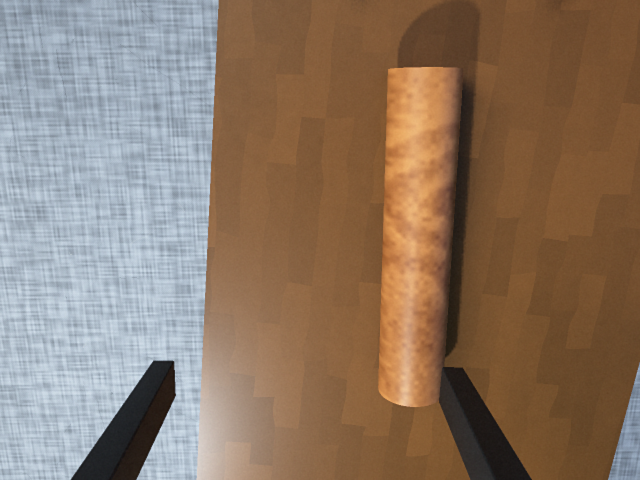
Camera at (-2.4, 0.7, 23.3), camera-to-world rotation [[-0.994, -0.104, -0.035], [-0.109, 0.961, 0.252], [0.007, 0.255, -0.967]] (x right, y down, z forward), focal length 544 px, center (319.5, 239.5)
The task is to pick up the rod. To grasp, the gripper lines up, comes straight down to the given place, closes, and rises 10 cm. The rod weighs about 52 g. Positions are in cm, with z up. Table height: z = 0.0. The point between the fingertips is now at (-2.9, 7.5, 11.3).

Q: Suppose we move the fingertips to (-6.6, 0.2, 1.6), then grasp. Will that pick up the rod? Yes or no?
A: Yes

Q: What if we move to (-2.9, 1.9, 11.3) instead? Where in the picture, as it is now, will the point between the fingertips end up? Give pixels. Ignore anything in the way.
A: (334, 155)

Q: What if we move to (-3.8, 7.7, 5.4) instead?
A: (335, 305)
